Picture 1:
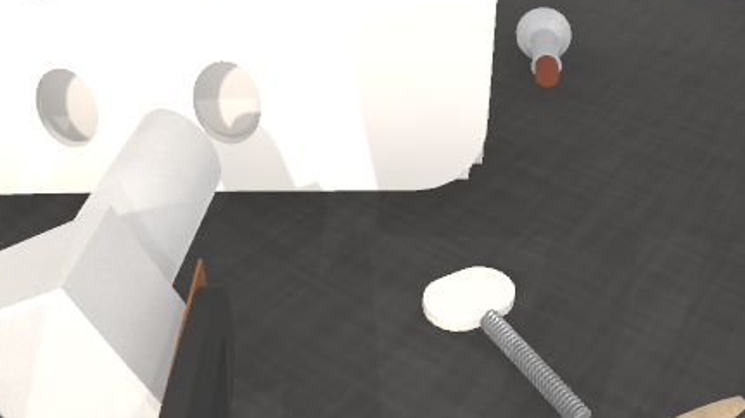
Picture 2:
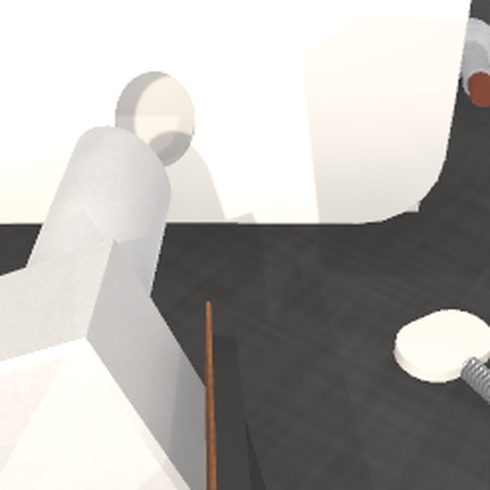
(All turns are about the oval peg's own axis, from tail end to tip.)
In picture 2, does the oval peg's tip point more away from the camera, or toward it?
away

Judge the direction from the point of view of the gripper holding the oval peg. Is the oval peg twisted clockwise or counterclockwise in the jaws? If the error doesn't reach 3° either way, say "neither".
counterclockwise
